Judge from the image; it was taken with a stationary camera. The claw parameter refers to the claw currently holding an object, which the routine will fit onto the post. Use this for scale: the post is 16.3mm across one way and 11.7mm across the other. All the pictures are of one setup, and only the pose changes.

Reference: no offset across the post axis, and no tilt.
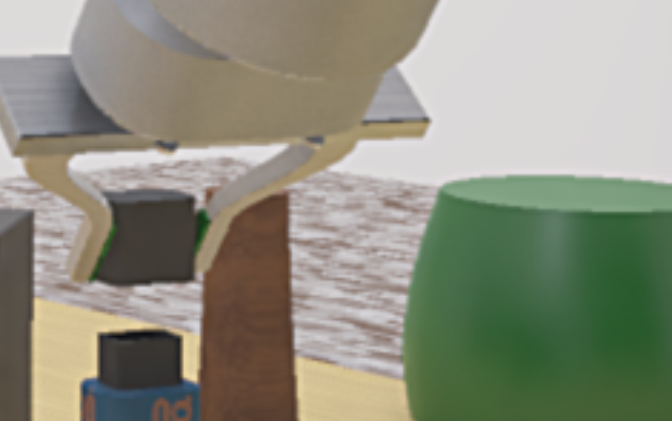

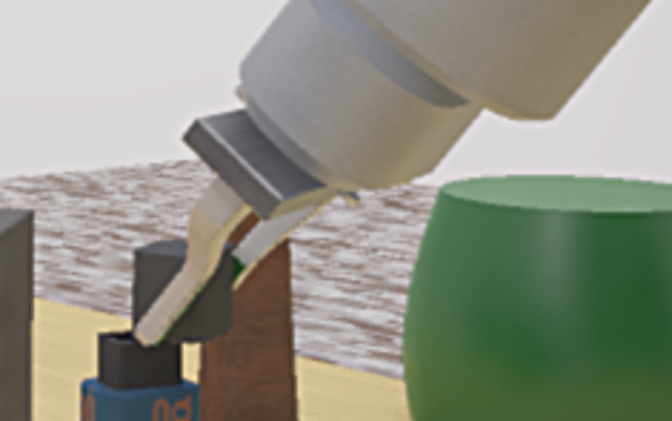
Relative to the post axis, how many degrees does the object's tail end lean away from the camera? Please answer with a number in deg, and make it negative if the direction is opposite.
0

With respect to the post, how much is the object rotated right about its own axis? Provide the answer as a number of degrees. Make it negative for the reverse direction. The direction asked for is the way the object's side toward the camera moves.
+38

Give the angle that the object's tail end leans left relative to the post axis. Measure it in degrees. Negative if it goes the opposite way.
0
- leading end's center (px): (183, 333)

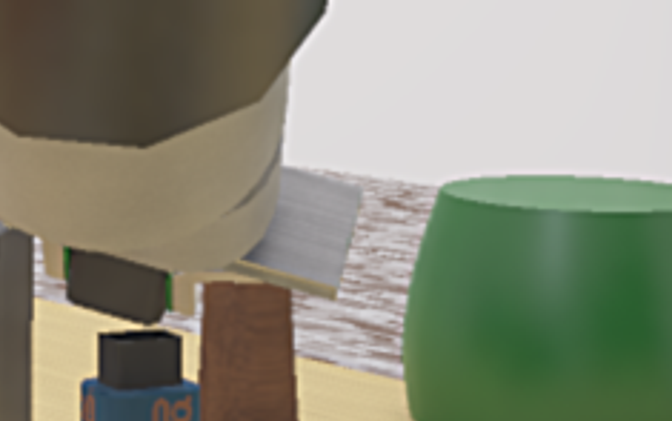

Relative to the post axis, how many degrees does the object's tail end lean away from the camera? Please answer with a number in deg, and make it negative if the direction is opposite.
-18

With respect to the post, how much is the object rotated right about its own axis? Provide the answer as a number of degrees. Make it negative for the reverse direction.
-40

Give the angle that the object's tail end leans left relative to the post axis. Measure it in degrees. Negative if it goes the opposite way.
-10
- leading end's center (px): (117, 299)

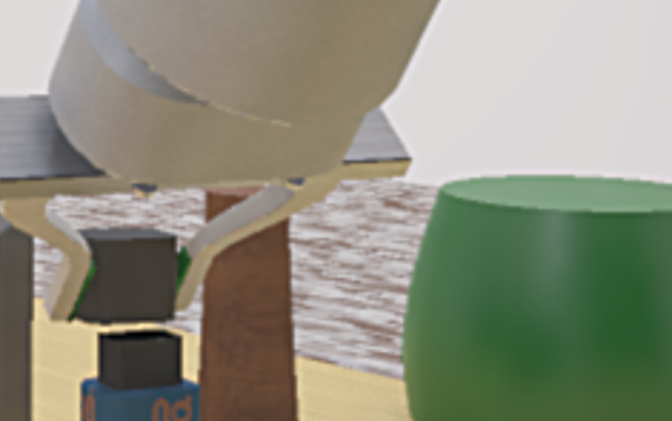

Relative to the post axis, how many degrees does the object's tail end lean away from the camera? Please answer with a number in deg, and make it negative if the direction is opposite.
+1

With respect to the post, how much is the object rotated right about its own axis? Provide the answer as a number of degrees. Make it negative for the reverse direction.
0

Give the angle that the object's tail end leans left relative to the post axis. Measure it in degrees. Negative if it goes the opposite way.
-1
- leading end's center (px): (120, 318)

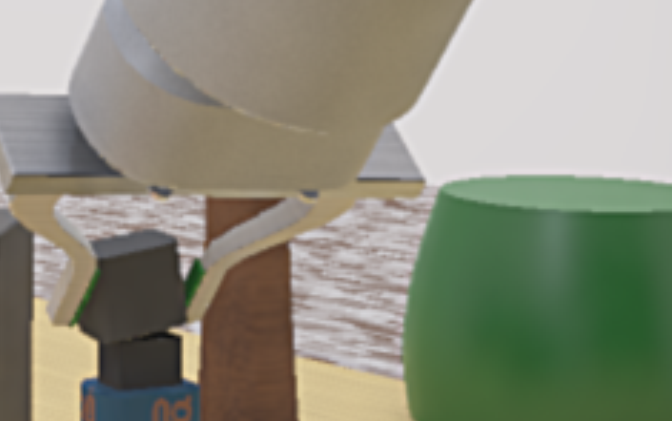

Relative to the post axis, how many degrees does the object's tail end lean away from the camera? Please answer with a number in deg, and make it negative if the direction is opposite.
-4

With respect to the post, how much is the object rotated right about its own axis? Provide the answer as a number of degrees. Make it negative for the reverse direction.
-5

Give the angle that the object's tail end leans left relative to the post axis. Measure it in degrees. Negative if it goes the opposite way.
+8
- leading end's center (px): (133, 326)

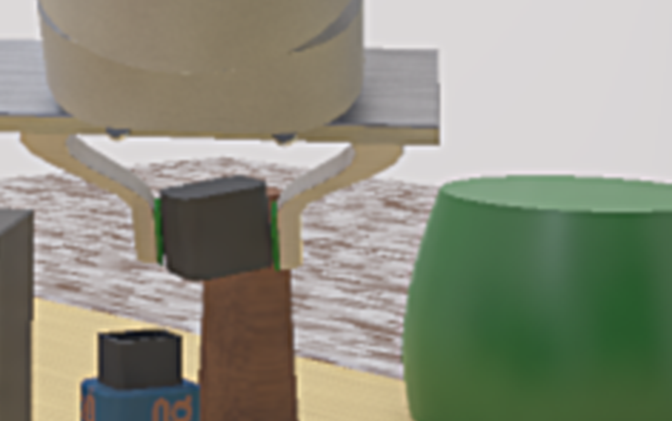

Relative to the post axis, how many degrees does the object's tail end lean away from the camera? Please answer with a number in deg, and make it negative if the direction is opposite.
-3

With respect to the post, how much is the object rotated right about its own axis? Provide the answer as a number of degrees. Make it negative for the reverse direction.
-4

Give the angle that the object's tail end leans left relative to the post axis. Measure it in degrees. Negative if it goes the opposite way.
+7
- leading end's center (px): (221, 268)

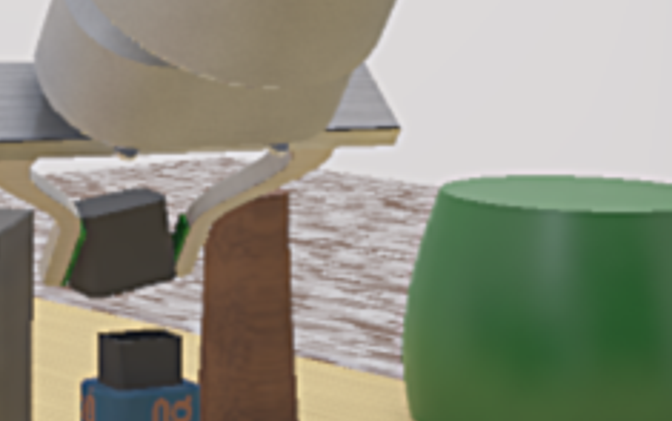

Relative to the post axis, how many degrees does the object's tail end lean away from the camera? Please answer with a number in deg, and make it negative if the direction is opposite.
-5

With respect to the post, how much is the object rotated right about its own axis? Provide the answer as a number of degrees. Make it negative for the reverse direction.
-4

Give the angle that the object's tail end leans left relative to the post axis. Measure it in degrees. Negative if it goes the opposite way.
+8
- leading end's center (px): (123, 282)

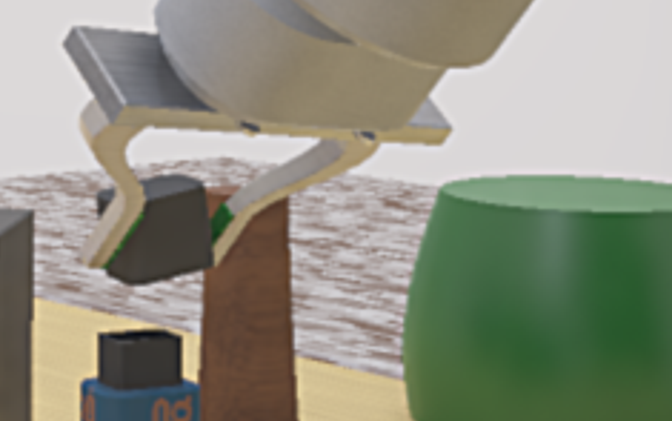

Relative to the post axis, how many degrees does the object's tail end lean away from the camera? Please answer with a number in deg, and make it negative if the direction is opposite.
-6

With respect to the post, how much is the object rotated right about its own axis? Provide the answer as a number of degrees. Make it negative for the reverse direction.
-1

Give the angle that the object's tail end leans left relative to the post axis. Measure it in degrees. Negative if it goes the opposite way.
+8
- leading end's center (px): (160, 269)
